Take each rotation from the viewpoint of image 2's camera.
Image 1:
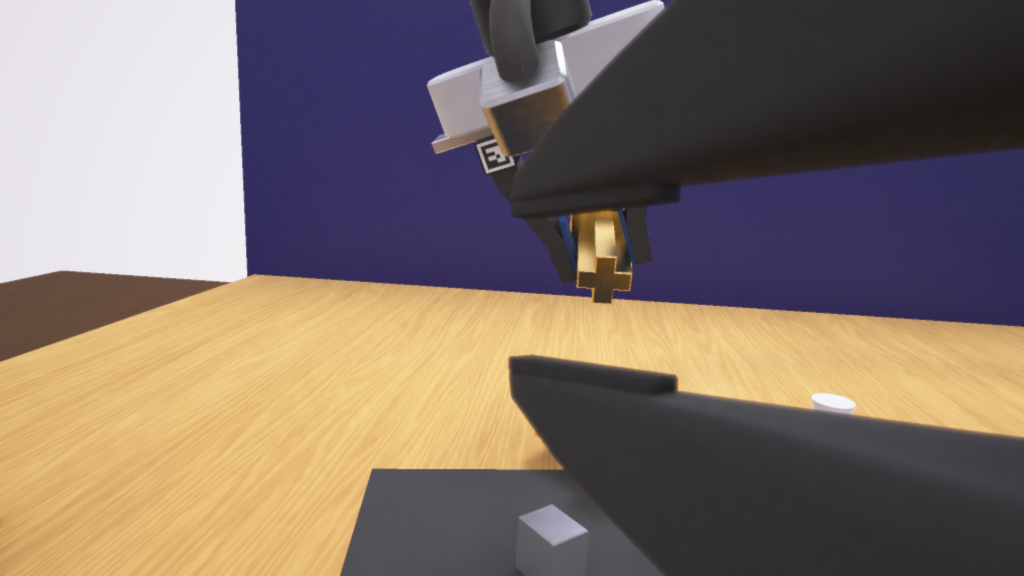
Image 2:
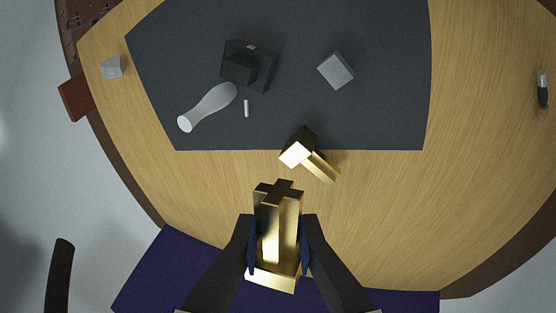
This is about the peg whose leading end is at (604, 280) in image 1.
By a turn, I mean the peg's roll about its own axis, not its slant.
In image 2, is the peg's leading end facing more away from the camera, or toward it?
toward
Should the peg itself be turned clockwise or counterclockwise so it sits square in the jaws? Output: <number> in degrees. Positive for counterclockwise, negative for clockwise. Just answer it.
19.6
